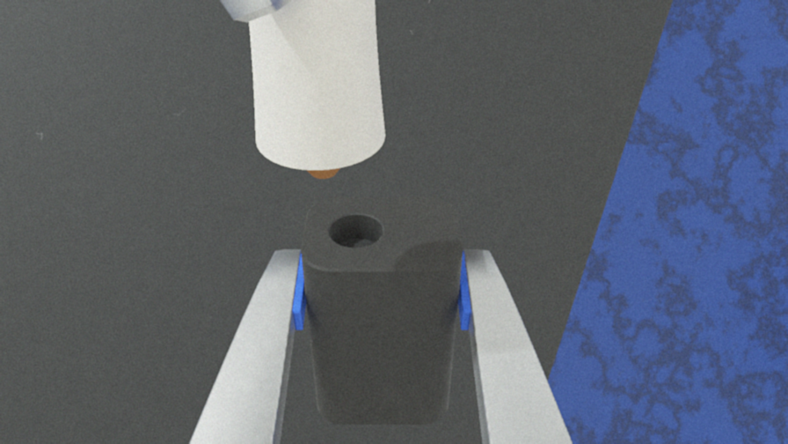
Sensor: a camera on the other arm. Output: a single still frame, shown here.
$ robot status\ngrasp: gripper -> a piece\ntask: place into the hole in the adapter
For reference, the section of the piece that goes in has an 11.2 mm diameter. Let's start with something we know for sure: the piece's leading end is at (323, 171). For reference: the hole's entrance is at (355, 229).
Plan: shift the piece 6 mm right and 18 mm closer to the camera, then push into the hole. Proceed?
No. That move goes the wrong way. Move the piece 6 mm right and 18 mm farther from the camera. Then push it straight in.
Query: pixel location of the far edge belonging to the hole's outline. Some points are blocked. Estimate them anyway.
(354, 213)
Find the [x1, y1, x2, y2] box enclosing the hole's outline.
[328, 213, 382, 246]
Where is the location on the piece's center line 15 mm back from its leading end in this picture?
(318, 98)
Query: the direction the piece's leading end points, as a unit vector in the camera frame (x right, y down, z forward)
[0.00, 0.79, 0.61]
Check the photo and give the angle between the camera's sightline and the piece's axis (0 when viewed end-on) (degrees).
57
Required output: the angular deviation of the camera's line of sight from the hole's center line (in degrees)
52
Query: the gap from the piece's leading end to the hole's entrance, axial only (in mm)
28
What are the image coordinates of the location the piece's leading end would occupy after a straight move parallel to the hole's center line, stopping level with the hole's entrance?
(331, 282)
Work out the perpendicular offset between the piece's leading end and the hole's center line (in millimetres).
19
